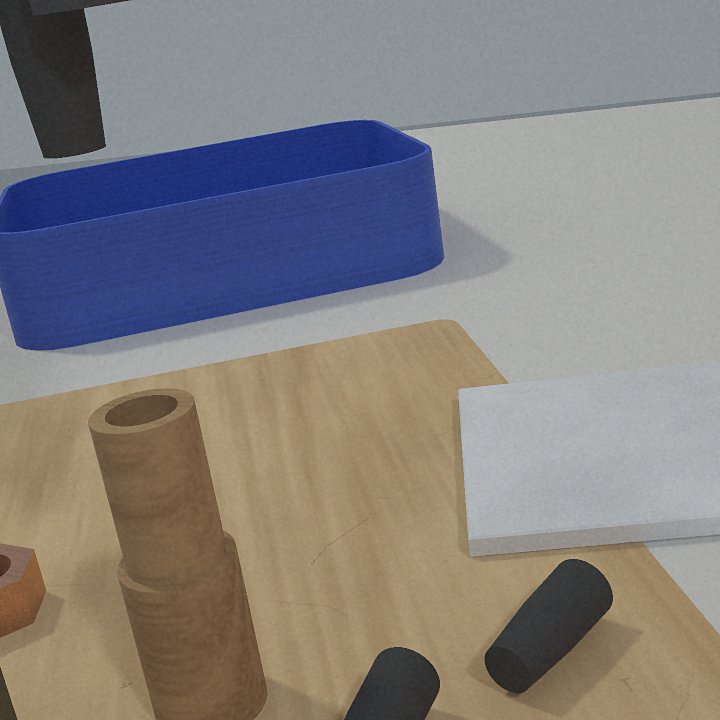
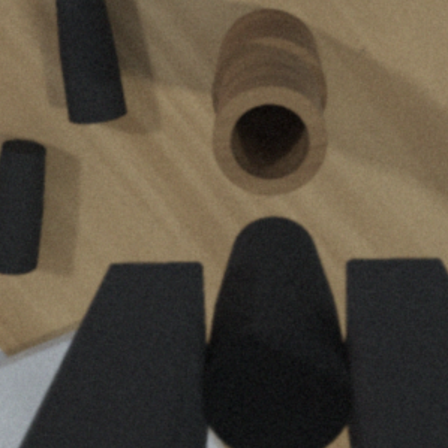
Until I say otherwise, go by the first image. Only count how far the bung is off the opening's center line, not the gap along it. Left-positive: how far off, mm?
0.8 mm
